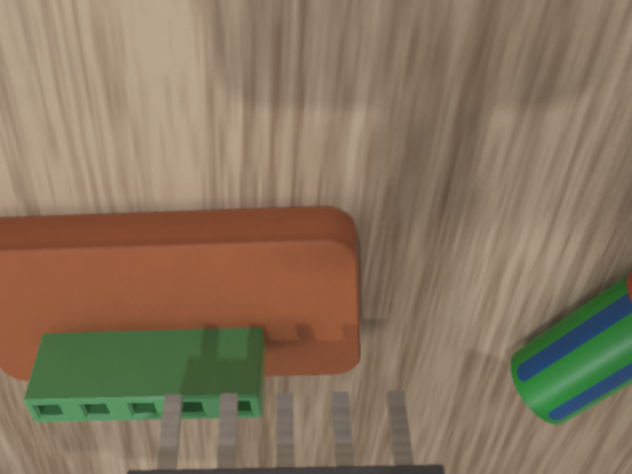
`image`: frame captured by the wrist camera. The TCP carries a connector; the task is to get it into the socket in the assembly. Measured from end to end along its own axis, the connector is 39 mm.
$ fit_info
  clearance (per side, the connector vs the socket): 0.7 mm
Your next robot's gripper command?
Tilt the connector's back end 2° left, pivoting on its leading end. Turn it 4° counterclockwise, as seen from its back end. Shift the connector 21.5 mm left and 20.8 mm away from the camera. Then slide it straight in.
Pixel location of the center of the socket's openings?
(143, 410)
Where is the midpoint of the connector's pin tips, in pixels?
(284, 396)
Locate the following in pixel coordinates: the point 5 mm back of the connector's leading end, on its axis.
(285, 432)
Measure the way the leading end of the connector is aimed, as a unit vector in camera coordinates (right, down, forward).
[-0.02, -0.63, 0.77]
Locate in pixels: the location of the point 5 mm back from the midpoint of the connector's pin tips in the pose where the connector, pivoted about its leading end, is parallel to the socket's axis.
(283, 431)
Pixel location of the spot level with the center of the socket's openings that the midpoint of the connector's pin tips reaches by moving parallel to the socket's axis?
(285, 352)
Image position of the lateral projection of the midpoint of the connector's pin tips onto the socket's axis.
(136, 452)
